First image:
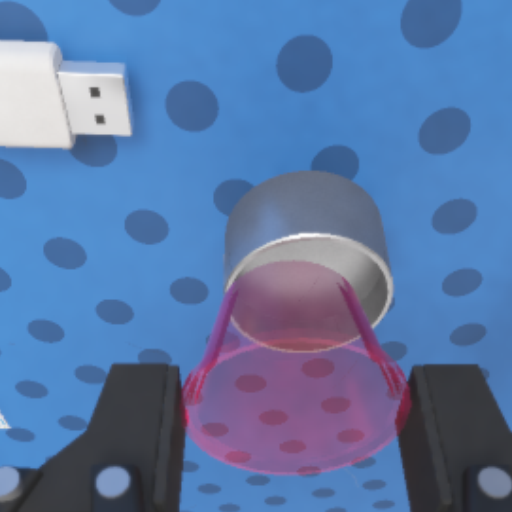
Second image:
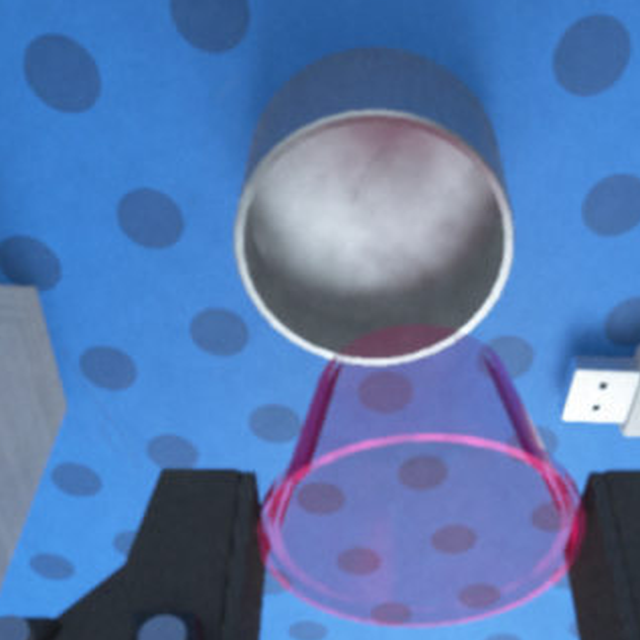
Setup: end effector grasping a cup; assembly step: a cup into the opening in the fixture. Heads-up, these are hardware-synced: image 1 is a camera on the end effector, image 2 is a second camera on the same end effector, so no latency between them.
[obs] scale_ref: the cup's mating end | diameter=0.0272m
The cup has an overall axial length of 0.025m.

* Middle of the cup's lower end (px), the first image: (289,315)
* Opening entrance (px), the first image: (307,301)
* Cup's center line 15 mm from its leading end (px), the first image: (292,374)
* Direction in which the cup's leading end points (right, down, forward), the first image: [0.00, -0.79, 0.61]
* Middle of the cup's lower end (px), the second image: (413,401)
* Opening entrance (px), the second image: (374,254)
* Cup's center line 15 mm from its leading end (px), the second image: (417,484)
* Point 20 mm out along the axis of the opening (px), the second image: (374,342)
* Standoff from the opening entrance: 15.8 mm
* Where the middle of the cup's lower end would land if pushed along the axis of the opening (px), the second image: (410,333)
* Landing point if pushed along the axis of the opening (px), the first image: (286,258)

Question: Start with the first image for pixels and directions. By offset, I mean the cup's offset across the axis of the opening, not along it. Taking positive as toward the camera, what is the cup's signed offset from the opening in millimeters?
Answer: +13.7 mm

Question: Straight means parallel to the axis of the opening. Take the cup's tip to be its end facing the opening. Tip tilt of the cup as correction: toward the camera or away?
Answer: As correction, the tip should be tilted 4° toward the camera.

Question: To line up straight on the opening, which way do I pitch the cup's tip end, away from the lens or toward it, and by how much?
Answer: Toward the lens, 4°

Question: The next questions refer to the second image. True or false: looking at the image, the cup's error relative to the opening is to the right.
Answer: True

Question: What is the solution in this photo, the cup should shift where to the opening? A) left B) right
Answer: A
